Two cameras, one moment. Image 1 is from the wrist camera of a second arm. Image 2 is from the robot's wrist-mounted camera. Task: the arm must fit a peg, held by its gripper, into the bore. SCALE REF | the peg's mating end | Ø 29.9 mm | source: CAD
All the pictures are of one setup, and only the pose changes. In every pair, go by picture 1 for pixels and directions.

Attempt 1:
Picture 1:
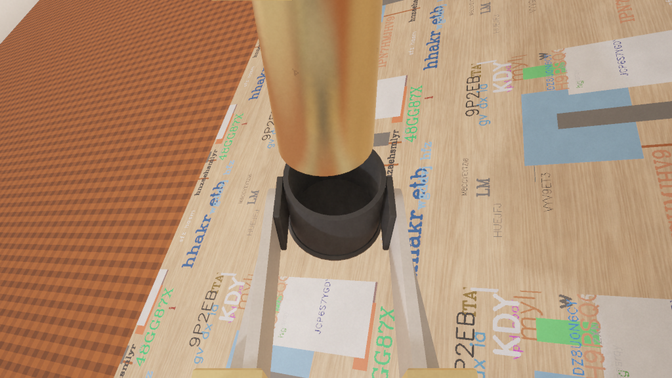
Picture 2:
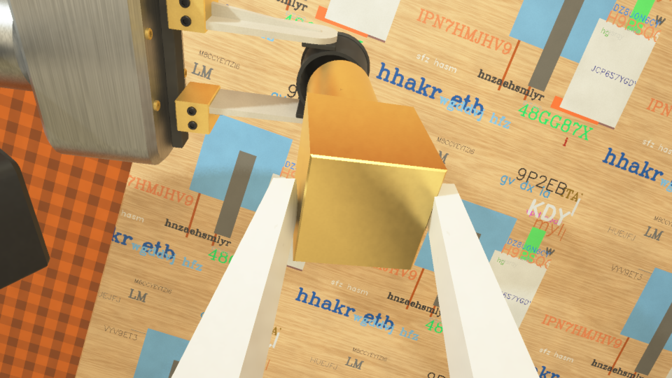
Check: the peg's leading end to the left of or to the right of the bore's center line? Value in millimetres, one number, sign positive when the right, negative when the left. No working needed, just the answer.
-3

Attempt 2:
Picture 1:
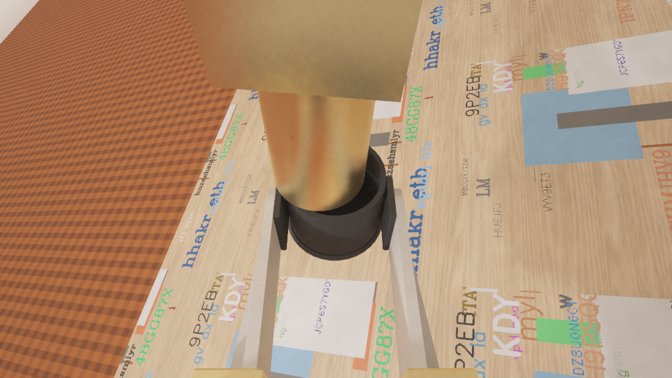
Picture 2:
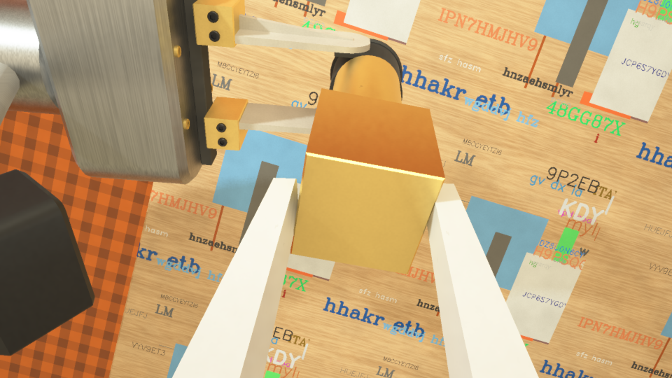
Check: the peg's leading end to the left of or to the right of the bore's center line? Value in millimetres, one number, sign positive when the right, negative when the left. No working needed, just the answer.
-5

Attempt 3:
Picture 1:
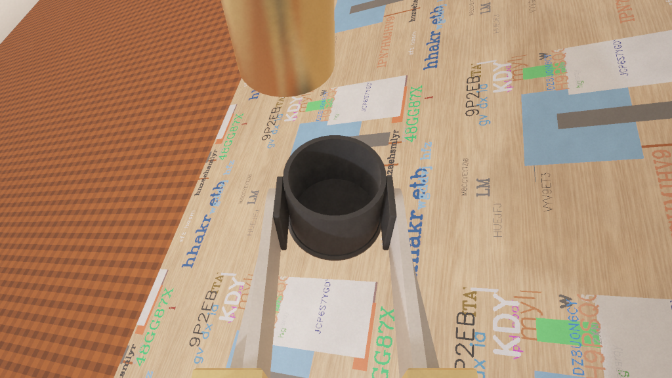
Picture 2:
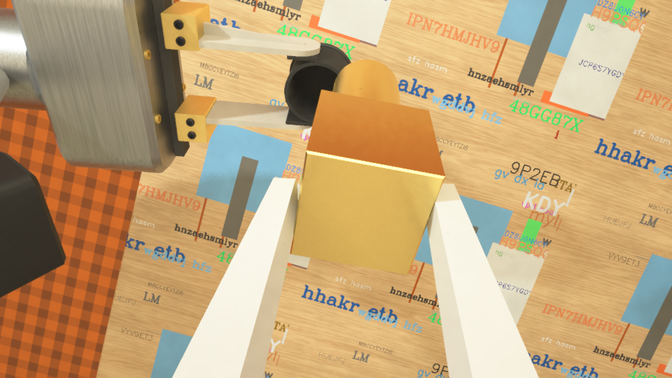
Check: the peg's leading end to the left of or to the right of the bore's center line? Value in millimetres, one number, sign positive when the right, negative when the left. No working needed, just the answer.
-13
